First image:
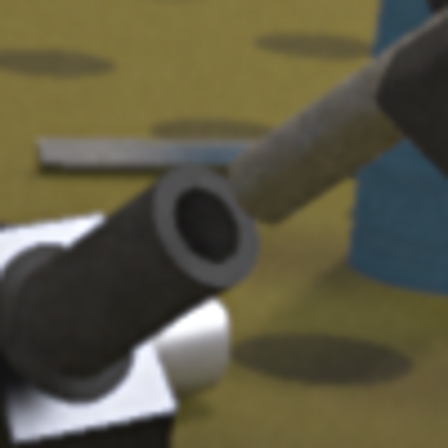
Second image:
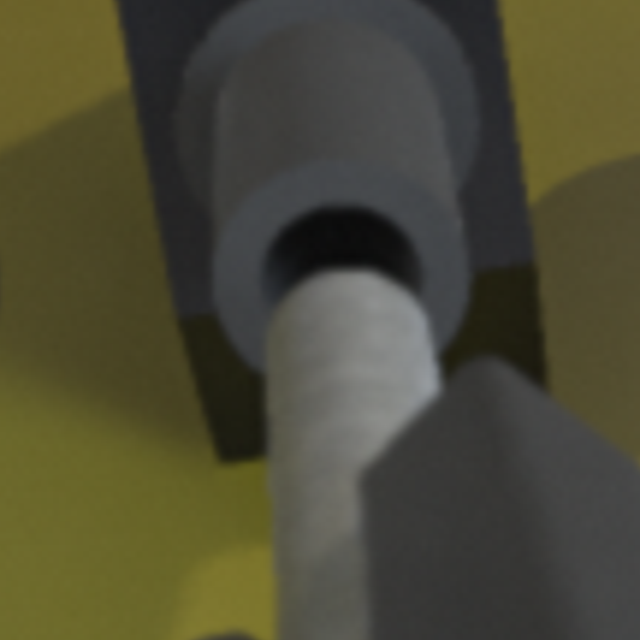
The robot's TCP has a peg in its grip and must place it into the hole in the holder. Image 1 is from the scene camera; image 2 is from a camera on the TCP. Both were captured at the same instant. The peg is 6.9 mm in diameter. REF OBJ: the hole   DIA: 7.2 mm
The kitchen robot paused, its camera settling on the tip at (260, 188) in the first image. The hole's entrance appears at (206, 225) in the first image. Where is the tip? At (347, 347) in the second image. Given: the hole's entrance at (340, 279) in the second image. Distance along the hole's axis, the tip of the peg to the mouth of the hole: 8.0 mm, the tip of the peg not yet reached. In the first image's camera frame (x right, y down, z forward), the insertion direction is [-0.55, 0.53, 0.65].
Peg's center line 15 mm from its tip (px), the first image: (367, 115)
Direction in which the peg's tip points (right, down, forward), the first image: [-0.56, 0.53, 0.64]
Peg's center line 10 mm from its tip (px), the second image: (357, 444)
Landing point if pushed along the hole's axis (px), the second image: (341, 279)
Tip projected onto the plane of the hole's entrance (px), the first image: (207, 225)
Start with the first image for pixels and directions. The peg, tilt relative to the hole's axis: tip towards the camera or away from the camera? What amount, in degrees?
Towards, 0.2°
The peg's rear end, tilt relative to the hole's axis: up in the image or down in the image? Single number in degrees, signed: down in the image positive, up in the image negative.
0.0
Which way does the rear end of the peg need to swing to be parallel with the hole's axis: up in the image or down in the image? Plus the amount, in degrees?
0.0°
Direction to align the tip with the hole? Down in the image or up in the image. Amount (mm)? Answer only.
0.0 mm
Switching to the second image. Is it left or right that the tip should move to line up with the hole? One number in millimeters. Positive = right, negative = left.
0.0
